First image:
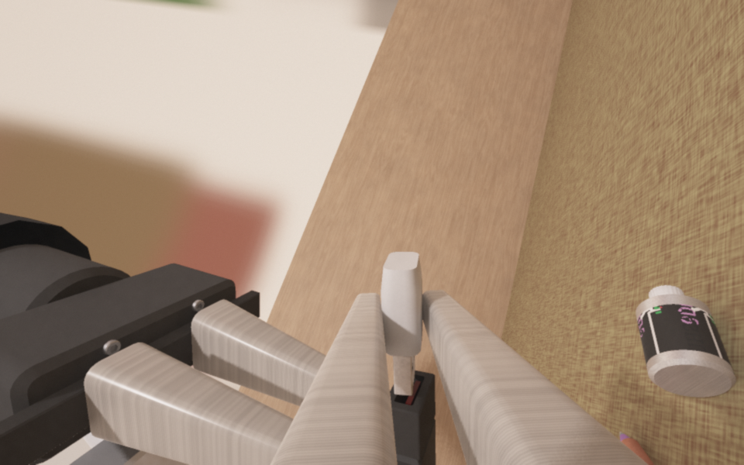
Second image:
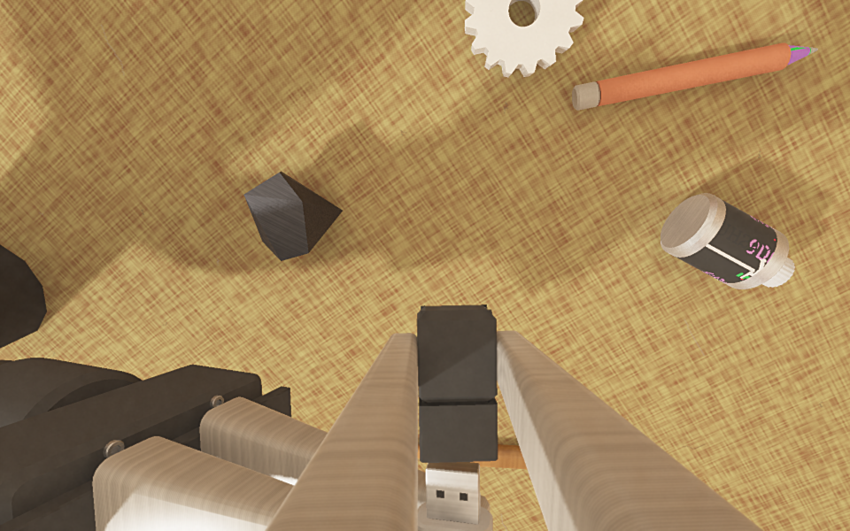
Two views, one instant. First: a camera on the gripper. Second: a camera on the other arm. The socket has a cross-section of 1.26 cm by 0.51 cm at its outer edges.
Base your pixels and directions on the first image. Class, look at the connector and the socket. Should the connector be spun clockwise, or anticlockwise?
clockwise

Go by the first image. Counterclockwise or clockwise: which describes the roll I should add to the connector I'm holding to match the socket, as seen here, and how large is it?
Clockwise, 12°.

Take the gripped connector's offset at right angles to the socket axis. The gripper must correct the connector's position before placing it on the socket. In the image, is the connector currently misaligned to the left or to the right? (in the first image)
To the left

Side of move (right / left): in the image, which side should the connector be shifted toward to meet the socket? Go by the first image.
Right

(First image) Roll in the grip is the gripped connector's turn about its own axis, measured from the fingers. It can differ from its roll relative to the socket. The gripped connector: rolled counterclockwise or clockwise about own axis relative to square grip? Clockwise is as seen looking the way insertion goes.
Clockwise

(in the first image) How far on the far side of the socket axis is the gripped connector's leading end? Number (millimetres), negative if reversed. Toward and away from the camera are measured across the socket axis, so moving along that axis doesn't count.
-1

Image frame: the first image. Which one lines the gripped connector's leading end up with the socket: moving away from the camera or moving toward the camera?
Away

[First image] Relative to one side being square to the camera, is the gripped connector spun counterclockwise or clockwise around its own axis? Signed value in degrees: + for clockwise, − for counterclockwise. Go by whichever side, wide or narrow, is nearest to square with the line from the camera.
6

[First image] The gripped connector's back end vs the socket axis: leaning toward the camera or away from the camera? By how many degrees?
0°
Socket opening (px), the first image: [410, 388]
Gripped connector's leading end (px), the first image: [405, 380]
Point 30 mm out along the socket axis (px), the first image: [407, 281]
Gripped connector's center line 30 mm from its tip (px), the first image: [402, 272]
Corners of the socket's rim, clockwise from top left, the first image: [407, 373], [425, 376], [412, 406], [393, 401]
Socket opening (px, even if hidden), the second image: [457, 451]
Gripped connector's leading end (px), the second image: [452, 465]
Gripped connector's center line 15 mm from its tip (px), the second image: [453, 527]
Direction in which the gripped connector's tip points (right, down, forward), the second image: [-0.02, -1.00, -0.06]
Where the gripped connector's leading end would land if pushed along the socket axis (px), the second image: [452, 453]
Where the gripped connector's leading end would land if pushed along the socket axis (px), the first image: [405, 390]
